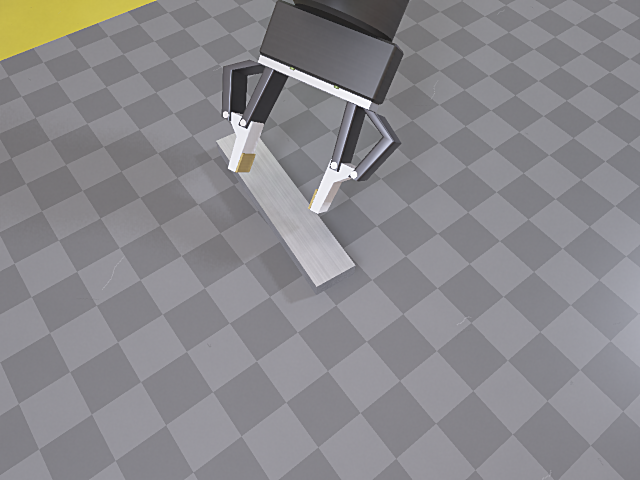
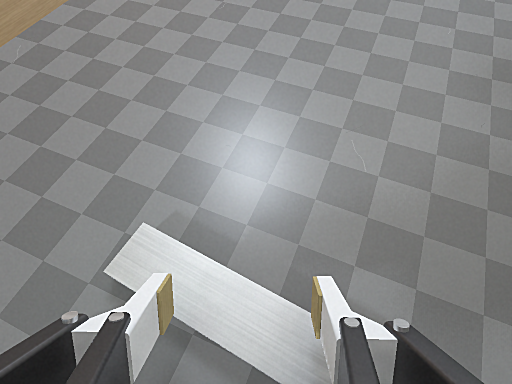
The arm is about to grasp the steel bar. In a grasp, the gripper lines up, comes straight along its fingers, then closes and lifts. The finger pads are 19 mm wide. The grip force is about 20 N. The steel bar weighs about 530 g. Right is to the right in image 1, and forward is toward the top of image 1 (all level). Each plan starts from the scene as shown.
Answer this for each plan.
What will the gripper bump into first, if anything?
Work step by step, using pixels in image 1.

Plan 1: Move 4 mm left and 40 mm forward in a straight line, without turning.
Path of the gripper's tip: (277, 189) to (274, 147)
Height above the table: 33 mm to 33 mm
Nothing is in the way.
Answer: Nothing

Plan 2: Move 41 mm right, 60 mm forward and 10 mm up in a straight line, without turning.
Path of the gripper's tip: (277, 189) to (333, 120)
Height above the table: 33 mm to 43 mm
Nothing is in the way.
Answer: Nothing
